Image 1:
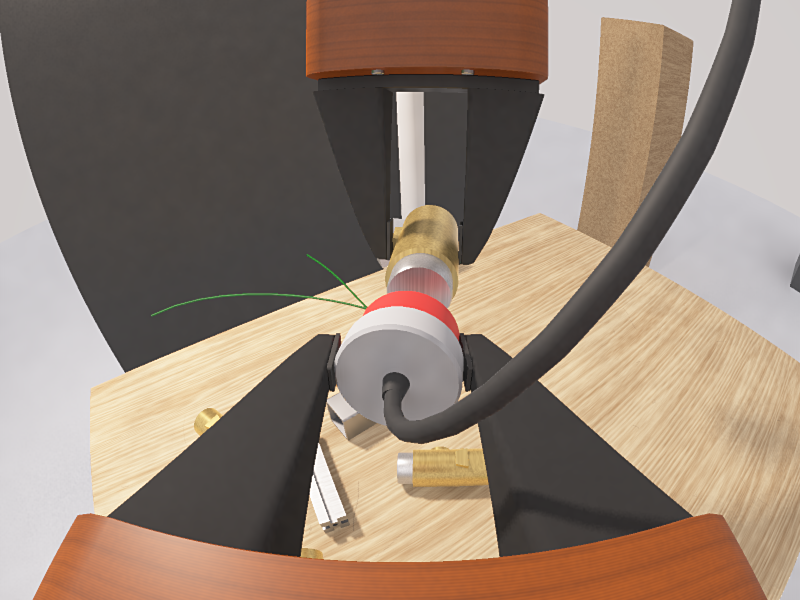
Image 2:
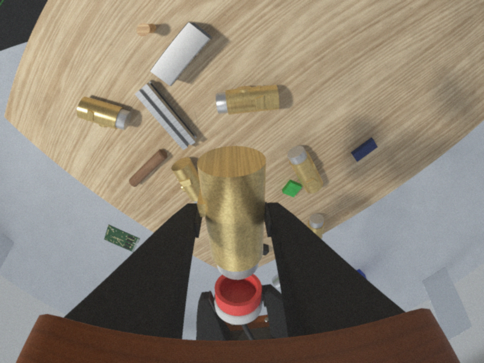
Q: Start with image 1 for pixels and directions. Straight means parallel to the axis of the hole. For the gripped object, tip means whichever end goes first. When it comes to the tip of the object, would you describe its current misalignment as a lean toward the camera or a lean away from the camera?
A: Away

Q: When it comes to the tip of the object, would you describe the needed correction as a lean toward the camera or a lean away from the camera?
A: Toward

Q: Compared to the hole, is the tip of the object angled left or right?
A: Right.

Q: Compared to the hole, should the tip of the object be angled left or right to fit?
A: Left.

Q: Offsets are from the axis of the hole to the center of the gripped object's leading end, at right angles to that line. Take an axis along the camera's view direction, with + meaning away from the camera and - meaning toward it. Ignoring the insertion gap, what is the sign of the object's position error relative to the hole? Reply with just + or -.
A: -
